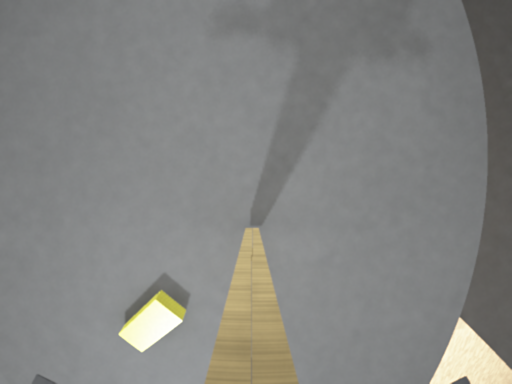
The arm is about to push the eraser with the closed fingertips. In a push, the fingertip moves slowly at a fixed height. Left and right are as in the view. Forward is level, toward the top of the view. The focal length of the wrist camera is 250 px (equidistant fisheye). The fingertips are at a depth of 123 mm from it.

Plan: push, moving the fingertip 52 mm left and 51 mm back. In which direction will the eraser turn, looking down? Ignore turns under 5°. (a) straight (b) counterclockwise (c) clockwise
a

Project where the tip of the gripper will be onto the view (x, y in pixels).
(166, 308)

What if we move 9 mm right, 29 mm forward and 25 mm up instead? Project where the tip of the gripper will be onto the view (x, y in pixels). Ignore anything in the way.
(276, 182)
